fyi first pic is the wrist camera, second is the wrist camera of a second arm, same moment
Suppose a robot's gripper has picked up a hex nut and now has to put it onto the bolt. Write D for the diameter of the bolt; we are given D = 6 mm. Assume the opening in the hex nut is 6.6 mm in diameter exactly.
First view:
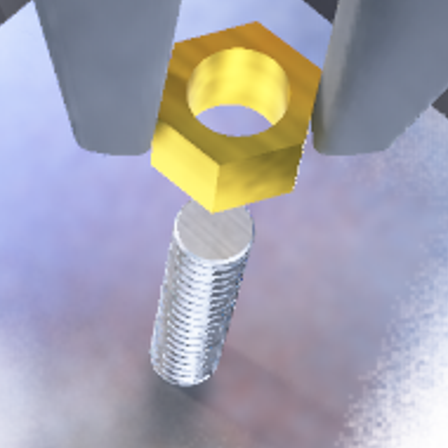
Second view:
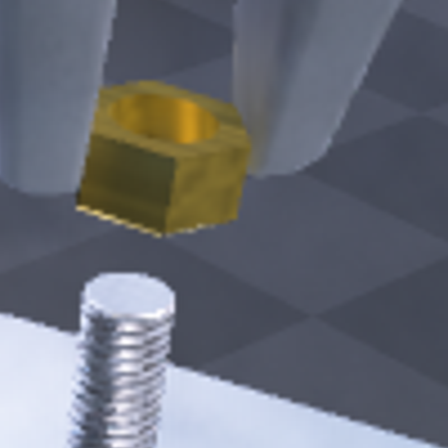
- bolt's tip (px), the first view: (214,227)
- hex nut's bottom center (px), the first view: (230,146)
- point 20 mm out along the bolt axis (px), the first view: (264,18)
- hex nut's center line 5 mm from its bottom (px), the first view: (238,93)
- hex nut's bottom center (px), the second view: (150,196)
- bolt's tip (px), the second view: (129,293)
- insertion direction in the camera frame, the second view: [-0.08, 0.81, 0.59]
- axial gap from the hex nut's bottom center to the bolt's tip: 7 mm
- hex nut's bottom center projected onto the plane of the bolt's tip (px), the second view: (136,302)
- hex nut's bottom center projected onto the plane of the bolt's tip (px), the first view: (214,212)
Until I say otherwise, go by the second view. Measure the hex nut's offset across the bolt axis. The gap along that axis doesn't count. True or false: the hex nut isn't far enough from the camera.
True
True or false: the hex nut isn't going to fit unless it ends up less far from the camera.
False
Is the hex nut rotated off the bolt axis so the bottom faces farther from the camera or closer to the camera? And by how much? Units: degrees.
0 degrees
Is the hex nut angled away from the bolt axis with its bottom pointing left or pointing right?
left
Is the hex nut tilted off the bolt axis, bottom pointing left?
yes
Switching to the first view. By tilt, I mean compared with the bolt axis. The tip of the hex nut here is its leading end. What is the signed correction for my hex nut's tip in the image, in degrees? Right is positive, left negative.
-3°
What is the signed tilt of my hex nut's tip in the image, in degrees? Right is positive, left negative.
3°
